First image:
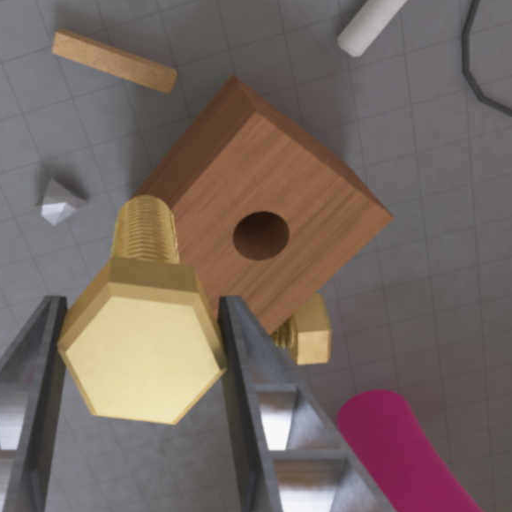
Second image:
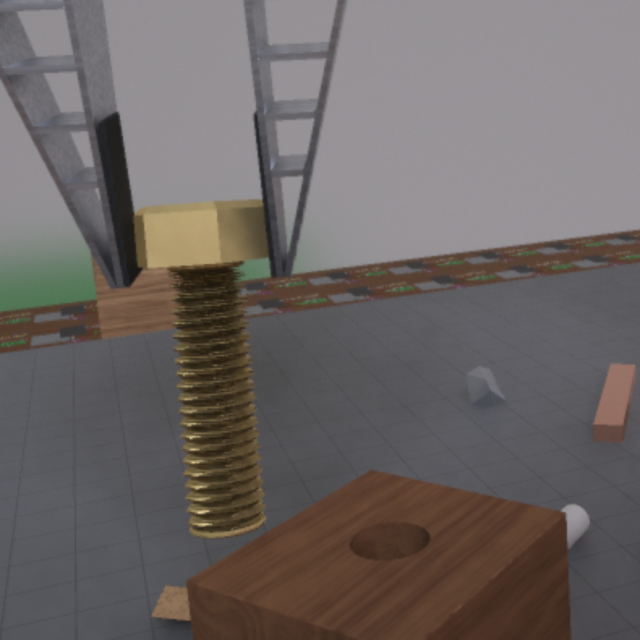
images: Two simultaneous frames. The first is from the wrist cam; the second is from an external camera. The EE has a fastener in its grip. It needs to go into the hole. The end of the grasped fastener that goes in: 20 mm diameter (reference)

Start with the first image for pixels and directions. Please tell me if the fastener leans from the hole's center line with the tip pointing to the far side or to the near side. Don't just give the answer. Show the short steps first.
Tip at [145, 221]
50 mm back along its center line: [144, 285]
If it were straight, that would be at [145, 309]
The difference has a component of 22.6 px to the near side
At about 3.17 px/mm, that's 22.6 / 3.17 = 7.1 mm
Its rear end leans asin(7.1 / 50) = 8° that way, so its tip points to the far side
Answer: far side
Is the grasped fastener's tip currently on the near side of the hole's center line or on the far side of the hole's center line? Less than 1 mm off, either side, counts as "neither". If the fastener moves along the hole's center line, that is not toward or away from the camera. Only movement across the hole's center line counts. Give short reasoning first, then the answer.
The first image: tip at [145, 221], hole at [261, 236]
The second image: tip at [228, 526], hole at [390, 540]
Let g be the gap along the axis, d the offset away from the first image's camera, and s the offset to the right in the first image
s ≈ -38.9 mm
In the first image it looks -18.5 mm out along the axis: 0.53 g + 0.84 d + 0.15 s = -18.5
In the second image it looks 7.7 mm out along the axis: 0.89 g - 0.44 d + 0.08 s = 7.7
Solving: g = 3.6 mm, d = -17.3 mm
Answer: near side
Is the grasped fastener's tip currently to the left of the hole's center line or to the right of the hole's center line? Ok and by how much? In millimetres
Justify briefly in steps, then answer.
Tip at [145, 221], hole at [261, 236]
Gap along the axis ≈ 3.7 mm
Pushed straight in, it lands at [145, 216]
Its miss has a component of 109.4 px left
Scale that way ≈ 2.81 px/mm
Offset = 109.4 / 2.81 = 38.9 mm
Answer: 38.9 mm left
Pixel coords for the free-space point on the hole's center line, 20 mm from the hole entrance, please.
[272, 266]
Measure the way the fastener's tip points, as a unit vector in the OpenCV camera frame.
[0.01, -0.28, 0.96]
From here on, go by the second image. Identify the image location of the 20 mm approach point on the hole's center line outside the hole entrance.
[384, 467]
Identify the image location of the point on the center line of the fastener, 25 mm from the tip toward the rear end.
[220, 431]
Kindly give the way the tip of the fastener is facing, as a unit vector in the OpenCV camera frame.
[0.07, 1.00, 0.05]
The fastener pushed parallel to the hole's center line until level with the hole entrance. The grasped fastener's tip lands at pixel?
[229, 540]
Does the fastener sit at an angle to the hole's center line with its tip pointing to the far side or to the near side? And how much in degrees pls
8 degrees to the near side
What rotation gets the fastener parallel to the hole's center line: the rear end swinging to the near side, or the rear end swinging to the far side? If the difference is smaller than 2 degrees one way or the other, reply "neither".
near side
